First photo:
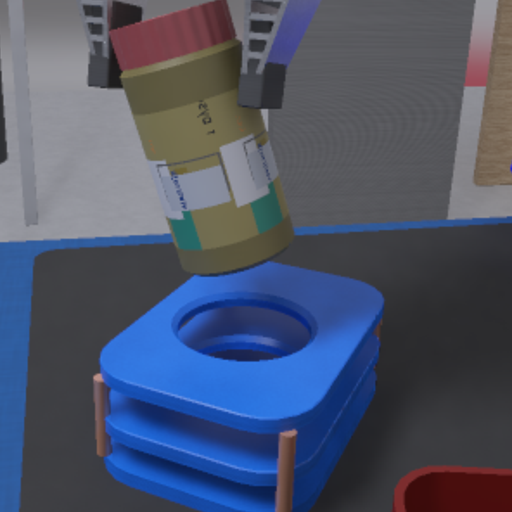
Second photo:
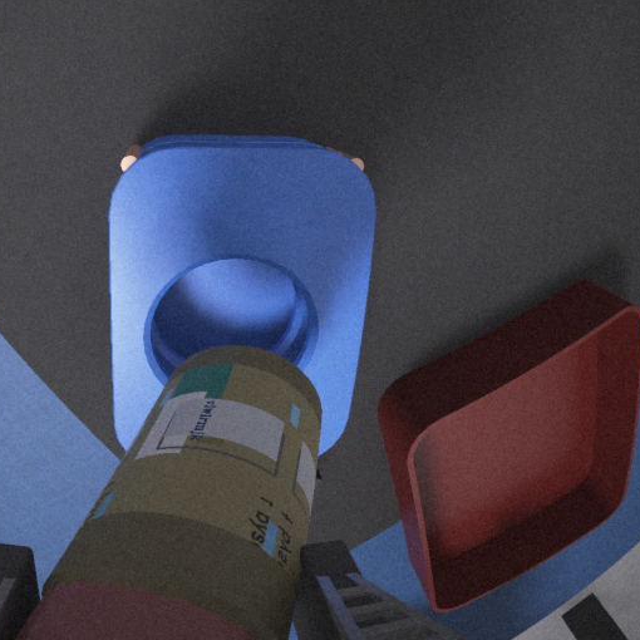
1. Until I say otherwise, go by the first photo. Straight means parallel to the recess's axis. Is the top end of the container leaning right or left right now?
Left
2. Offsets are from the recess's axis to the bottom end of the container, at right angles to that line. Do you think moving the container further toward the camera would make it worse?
Yes
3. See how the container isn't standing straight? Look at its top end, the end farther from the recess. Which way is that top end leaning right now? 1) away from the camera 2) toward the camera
1
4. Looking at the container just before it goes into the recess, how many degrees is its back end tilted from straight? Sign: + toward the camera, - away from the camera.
-4°
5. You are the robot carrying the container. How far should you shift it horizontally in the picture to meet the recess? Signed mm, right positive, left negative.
+2.5 mm
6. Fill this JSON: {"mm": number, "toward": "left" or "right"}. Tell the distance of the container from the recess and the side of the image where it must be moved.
{"mm": 2.5, "toward": "right"}
